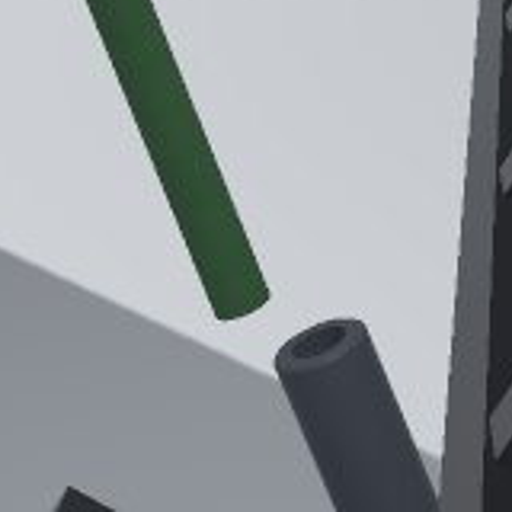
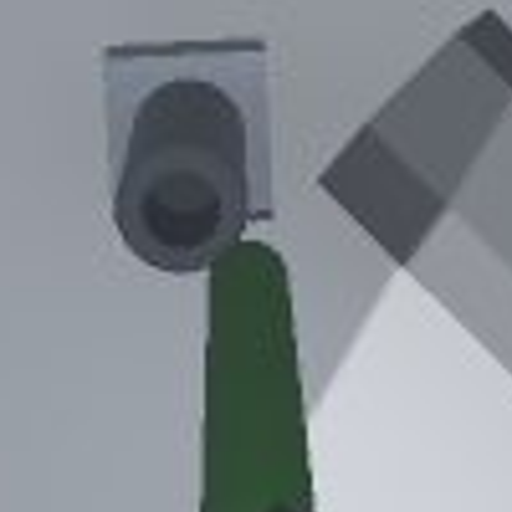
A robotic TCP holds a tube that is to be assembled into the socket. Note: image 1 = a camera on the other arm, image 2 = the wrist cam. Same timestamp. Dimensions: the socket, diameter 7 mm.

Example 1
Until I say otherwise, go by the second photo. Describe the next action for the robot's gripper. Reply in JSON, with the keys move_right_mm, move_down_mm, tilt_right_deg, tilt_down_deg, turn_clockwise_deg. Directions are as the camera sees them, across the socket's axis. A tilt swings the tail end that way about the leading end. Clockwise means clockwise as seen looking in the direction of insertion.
{"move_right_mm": -5.7, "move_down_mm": -4.0, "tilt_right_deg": 0, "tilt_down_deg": 1, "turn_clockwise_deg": 0}
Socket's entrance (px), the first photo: (318, 342)
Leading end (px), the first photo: (242, 305)
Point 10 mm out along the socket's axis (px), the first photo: (286, 265)
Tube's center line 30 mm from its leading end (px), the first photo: (145, 67)
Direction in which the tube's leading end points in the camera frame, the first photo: [0.36, 0.92, 0.16]
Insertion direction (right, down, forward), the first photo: [0.37, 0.92, 0.16]
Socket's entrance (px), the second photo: (181, 209)
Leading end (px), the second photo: (248, 279)
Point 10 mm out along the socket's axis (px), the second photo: (179, 235)
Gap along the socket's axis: 8.9 mm
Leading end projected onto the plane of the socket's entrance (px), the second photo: (247, 254)
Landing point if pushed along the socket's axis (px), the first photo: (272, 374)
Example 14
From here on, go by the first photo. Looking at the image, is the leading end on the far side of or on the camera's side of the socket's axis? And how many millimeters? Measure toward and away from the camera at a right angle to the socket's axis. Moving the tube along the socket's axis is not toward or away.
Camera's side, 3.0 mm
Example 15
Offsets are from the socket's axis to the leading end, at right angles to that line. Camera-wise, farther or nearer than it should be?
Nearer
